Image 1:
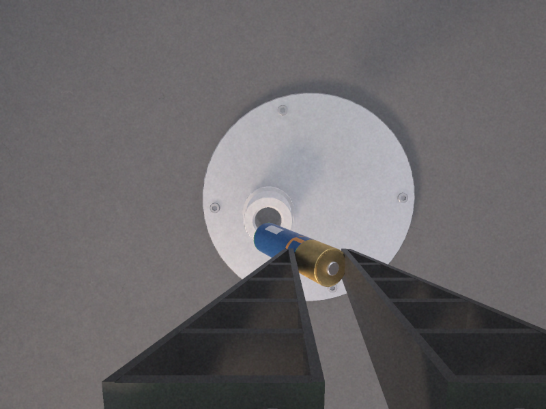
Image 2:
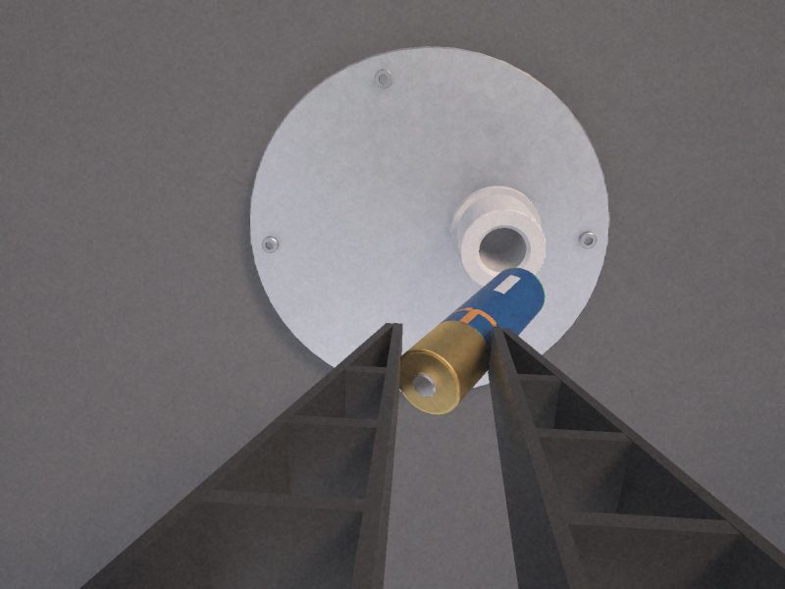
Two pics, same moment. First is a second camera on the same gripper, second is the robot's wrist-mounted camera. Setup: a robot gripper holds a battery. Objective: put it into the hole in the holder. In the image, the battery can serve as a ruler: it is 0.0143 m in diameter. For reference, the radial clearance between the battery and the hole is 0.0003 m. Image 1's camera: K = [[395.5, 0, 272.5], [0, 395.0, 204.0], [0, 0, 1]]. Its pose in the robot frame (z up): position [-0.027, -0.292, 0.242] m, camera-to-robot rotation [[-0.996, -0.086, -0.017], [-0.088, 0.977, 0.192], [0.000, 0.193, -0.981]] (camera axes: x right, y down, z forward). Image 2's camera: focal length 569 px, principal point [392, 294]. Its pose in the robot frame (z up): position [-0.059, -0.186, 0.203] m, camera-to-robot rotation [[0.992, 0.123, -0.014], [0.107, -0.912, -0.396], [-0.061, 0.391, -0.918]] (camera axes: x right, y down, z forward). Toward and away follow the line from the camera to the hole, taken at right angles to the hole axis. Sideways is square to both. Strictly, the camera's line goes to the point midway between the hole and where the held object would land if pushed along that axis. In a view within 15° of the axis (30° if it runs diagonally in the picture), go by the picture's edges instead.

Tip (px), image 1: [267, 237]
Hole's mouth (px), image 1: [268, 220]
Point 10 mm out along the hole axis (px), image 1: [267, 225]
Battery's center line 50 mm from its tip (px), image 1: [331, 267]
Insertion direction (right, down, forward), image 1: [0.00, -0.19, 0.98]
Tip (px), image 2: [518, 293]
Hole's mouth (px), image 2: [503, 251]
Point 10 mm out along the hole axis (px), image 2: [506, 262]
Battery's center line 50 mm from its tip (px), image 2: [426, 383]
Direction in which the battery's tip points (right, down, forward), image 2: [0.53, -0.35, 0.78]
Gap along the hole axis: 33 mm
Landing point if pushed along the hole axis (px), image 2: [503, 251]
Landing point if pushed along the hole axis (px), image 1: [267, 220]
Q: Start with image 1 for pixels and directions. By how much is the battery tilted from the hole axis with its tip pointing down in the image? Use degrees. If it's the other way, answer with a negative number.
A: 2
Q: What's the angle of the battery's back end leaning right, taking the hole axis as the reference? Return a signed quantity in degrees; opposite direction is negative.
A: 28
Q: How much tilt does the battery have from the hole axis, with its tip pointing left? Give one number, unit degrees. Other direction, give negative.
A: 28
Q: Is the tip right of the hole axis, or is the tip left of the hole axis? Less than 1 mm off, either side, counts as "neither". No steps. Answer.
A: neither
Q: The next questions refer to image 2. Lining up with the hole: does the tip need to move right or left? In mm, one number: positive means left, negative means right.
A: 0
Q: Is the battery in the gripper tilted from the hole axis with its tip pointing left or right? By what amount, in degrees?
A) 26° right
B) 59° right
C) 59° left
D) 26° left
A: A
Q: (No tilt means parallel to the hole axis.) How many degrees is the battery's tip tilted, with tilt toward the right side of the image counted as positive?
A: 26°
